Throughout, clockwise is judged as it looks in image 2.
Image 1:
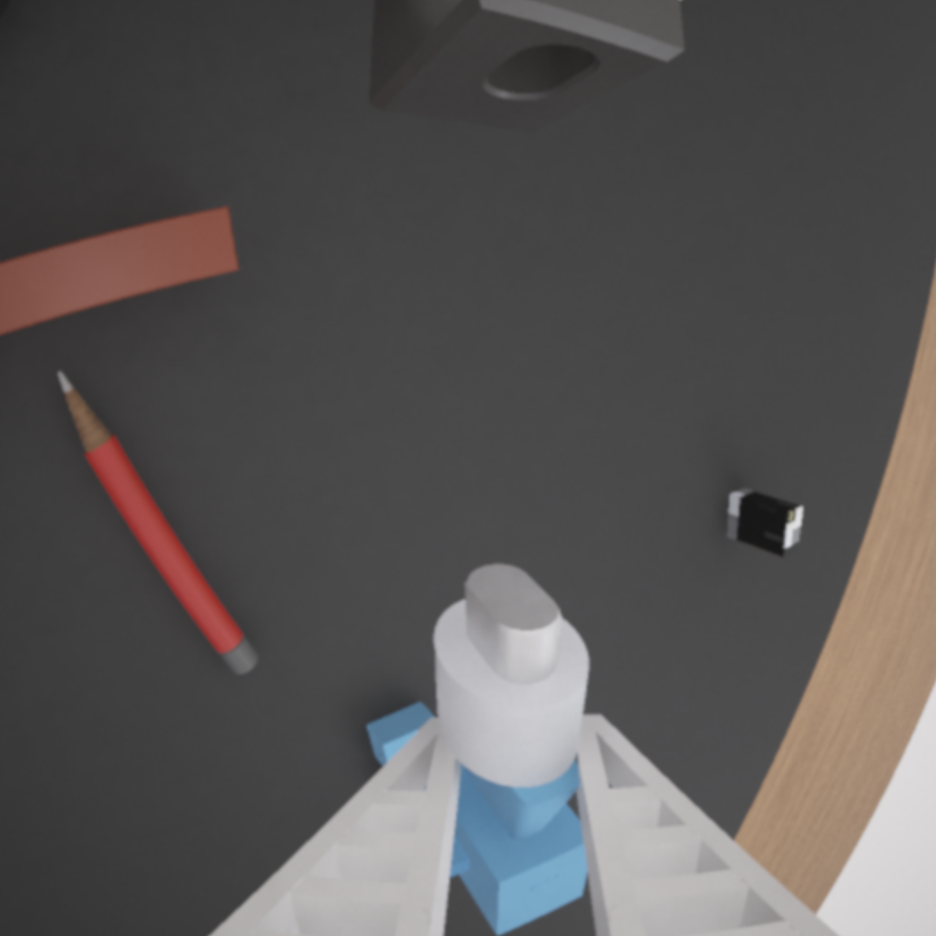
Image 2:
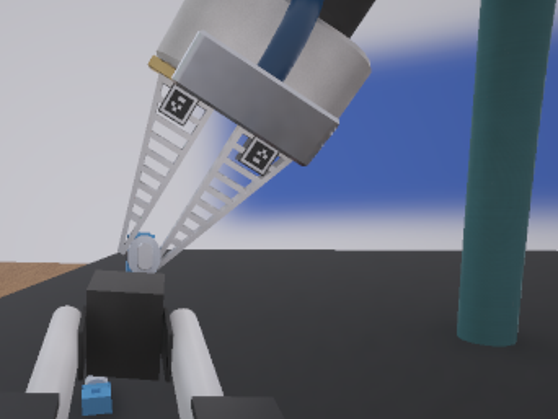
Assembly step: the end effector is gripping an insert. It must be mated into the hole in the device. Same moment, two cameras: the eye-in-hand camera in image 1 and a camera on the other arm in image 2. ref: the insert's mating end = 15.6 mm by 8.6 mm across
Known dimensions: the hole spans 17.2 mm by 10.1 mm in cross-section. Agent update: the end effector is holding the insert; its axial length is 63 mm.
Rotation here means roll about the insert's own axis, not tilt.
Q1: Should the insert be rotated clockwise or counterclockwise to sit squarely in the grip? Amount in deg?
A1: 29 degrees clockwise

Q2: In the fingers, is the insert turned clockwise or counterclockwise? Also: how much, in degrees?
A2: 29 degrees counterclockwise
